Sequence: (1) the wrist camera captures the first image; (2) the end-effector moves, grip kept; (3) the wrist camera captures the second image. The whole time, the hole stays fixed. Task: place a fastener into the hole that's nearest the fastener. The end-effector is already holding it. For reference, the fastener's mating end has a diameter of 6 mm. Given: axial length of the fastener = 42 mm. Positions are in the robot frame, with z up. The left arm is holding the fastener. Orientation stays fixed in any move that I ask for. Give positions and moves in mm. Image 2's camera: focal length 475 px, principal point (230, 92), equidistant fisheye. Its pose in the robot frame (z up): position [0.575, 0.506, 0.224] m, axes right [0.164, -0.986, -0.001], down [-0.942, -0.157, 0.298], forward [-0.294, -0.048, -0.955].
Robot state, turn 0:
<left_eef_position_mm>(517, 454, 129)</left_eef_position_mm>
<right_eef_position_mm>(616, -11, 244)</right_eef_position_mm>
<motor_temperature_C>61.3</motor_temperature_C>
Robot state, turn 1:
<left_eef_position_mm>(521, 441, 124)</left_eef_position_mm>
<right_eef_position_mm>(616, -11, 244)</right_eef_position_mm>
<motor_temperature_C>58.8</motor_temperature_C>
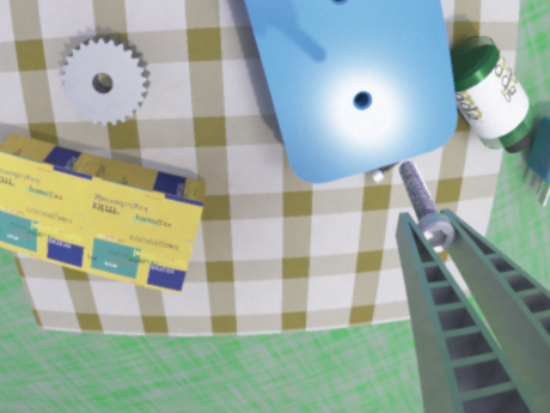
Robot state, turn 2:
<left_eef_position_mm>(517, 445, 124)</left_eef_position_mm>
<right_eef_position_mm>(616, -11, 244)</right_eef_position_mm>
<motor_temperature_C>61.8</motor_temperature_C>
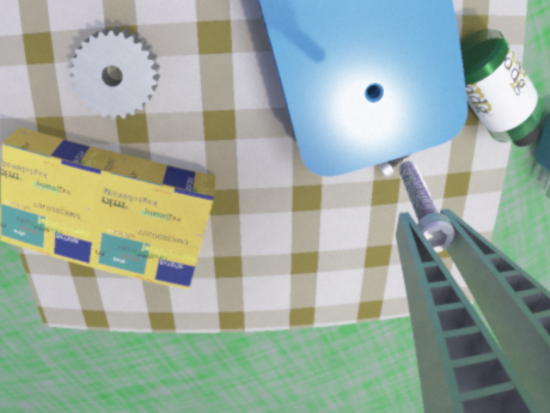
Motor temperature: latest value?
61.8 C

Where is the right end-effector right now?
(616, -11, 244)
